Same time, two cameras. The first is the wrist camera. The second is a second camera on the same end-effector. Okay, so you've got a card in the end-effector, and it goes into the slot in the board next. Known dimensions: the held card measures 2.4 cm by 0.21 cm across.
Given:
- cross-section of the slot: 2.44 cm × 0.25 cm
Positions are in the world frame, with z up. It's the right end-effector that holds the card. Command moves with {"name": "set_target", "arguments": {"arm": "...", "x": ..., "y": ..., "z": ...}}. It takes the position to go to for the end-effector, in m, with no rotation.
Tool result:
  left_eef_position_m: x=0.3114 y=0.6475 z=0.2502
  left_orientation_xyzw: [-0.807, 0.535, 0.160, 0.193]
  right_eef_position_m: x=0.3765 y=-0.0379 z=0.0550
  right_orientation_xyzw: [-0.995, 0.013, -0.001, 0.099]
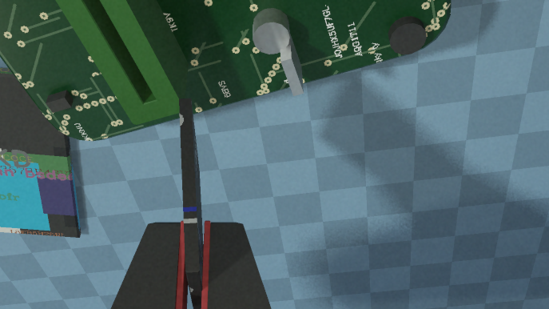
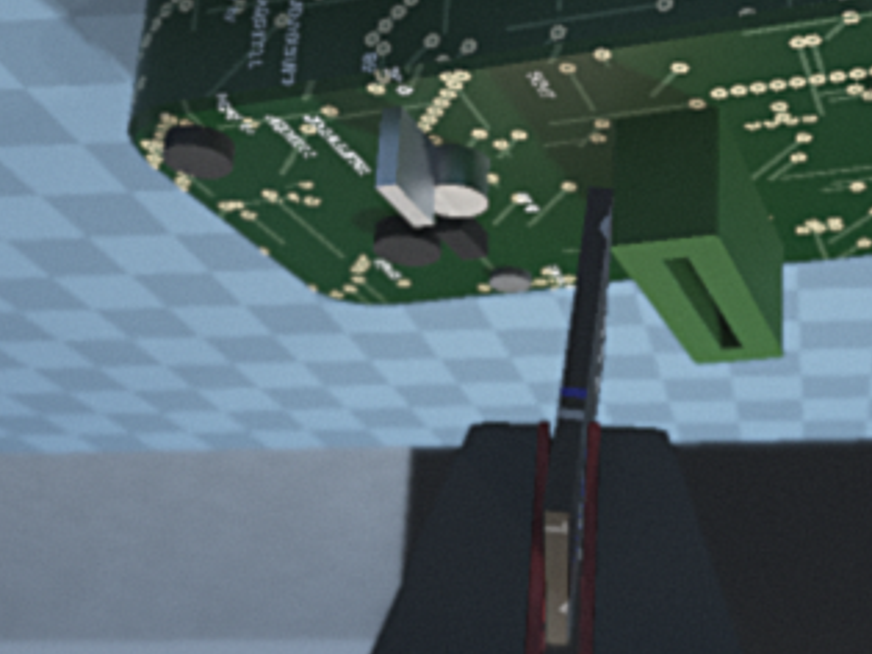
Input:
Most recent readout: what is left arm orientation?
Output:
[-0.807, 0.535, 0.160, 0.193]
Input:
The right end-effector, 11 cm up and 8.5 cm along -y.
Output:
{"name": "set_target", "arguments": {"arm": "right", "x": 0.3765, "y": -0.1229, "z": 0.1650}}
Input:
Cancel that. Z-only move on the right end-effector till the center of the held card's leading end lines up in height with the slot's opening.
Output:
{"name": "set_target", "arguments": {"arm": "right", "x": 0.3765, "y": -0.0379, "z": 0.0507}}
